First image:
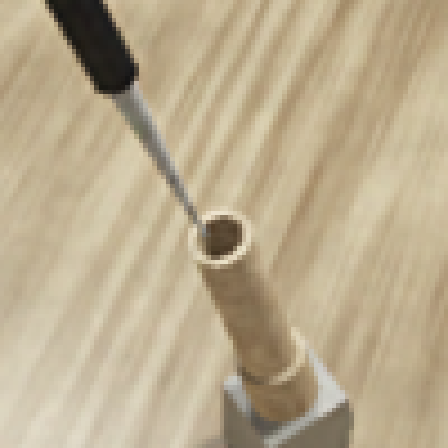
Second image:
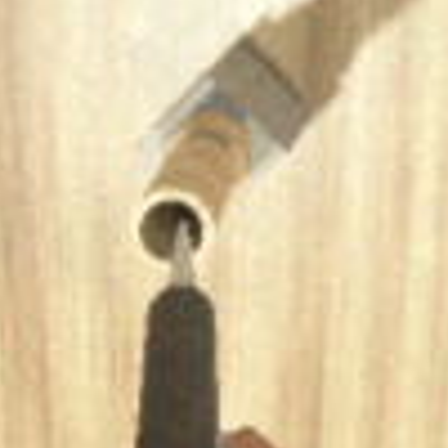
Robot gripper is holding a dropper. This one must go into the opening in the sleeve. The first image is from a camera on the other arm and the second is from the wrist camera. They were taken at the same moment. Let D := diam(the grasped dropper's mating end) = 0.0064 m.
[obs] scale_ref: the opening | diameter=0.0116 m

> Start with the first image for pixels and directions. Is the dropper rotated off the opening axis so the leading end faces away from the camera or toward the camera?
toward
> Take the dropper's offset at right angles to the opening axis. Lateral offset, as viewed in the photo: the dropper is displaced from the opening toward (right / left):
Left
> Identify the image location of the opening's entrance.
(220, 237)
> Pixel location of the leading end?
(205, 236)
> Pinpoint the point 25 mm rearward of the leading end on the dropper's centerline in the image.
(167, 169)
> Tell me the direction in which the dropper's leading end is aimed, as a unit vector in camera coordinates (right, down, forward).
[0.35, 0.50, 0.79]
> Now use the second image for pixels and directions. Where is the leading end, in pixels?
(183, 224)
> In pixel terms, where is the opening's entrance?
(171, 231)
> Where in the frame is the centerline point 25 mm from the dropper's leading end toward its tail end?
(182, 262)
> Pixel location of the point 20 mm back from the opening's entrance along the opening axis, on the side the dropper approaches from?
(158, 258)
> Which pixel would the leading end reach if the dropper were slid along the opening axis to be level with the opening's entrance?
(184, 221)
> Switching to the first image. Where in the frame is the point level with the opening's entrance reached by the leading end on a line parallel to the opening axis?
(207, 243)
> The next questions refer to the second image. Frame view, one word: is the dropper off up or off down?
up
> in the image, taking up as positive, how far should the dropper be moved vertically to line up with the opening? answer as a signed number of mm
-1.9 mm
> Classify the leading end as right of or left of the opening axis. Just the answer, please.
right
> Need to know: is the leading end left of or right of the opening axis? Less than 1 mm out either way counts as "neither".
right
